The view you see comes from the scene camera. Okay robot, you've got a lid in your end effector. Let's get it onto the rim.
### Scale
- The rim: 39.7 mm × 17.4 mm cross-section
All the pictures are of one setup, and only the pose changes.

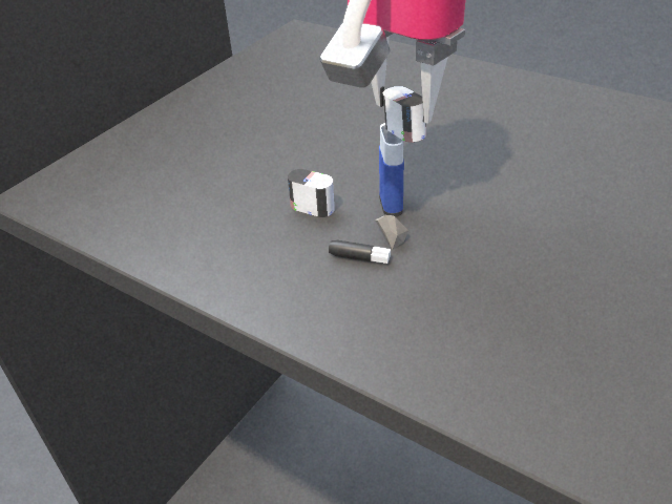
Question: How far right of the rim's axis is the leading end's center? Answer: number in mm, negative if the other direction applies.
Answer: +12.7
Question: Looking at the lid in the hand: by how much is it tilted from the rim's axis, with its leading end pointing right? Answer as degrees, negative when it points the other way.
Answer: +4
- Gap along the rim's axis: 2.4 mm

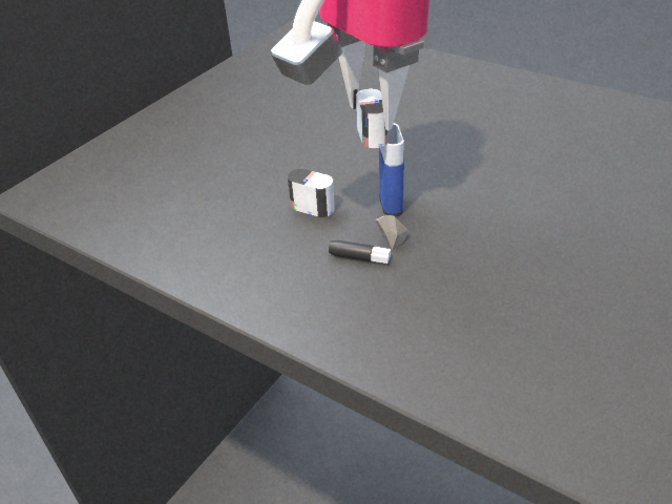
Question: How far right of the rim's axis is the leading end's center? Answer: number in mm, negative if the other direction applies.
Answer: -17.3
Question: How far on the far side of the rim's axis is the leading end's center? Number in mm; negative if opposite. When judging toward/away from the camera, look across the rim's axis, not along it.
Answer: -2.0
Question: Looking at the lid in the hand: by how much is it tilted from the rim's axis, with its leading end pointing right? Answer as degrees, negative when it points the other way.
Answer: 0
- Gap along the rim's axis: 0.2 mm

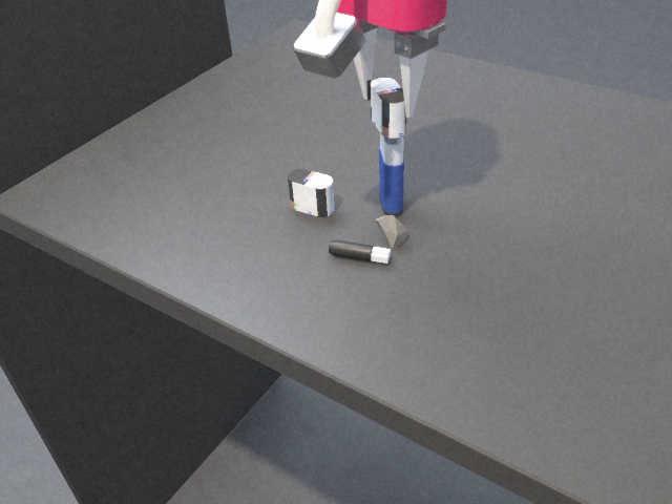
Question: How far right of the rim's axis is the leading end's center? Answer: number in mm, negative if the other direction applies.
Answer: -2.8
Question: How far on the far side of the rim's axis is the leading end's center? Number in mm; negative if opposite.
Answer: -4.7
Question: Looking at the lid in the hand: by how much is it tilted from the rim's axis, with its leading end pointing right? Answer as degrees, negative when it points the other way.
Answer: 0
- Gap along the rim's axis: 12.1 mm

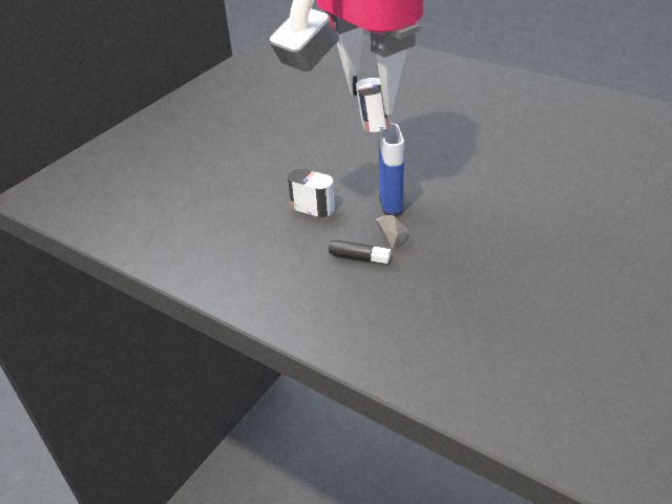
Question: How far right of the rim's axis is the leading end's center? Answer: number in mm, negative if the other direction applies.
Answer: -14.7
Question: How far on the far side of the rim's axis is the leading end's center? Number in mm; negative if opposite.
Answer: +10.3
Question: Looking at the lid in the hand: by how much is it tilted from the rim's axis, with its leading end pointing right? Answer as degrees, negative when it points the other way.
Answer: +7
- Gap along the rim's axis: 6.0 mm
